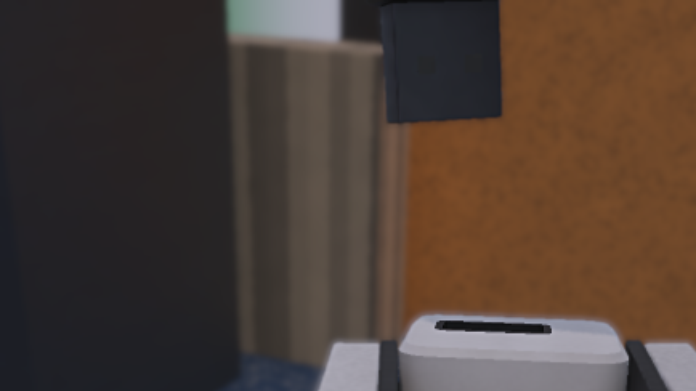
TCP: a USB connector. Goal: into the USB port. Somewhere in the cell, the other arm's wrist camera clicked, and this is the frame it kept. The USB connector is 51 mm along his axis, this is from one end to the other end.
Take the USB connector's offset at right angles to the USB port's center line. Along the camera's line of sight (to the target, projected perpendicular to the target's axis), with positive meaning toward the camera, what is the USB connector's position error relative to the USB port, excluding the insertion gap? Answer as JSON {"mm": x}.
{"mm": 11}

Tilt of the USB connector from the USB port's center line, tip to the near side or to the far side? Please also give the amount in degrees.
1° to the far side

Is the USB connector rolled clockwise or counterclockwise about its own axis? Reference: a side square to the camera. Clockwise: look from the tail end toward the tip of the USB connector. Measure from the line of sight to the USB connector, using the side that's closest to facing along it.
counterclockwise

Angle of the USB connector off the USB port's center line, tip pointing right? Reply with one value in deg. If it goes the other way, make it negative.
+4

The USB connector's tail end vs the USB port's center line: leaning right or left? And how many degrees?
4° left

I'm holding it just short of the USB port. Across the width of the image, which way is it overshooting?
To the left.

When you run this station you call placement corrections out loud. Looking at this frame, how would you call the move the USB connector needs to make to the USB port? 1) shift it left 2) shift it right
2

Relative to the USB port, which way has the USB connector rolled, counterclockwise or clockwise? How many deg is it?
25° counterclockwise
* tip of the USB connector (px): (444, 121)
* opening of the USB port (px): (493, 327)
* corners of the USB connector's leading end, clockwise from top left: (385, 124), (487, 118), (504, 117), (399, 124)
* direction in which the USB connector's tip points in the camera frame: [0.05, 0.95, 0.30]
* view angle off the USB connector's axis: 89°
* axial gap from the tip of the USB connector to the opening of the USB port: 24 mm
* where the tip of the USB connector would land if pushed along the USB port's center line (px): (438, 343)
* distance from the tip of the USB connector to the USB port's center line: 13 mm
